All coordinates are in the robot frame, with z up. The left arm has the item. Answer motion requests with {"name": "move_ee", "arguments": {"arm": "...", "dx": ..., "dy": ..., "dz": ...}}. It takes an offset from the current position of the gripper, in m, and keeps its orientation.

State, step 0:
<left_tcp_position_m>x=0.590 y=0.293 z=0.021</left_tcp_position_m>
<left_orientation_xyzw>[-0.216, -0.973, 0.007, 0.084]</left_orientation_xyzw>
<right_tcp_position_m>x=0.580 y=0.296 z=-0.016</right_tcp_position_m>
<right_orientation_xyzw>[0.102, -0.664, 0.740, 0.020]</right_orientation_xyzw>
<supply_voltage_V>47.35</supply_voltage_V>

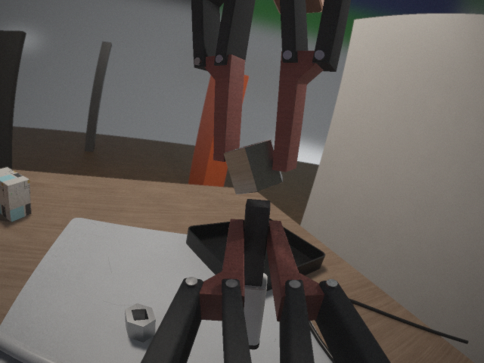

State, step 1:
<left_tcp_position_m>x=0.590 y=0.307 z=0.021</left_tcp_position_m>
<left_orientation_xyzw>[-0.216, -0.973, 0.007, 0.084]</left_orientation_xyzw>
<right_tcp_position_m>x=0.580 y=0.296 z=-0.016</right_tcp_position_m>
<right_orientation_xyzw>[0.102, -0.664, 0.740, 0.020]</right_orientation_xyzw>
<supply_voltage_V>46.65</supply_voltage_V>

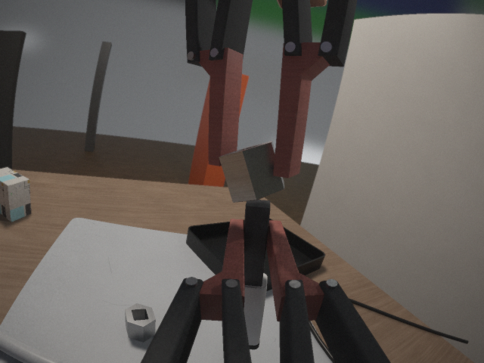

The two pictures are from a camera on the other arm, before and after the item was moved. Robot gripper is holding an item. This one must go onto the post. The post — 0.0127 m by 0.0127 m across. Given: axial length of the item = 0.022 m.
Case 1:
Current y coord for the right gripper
0.296 m
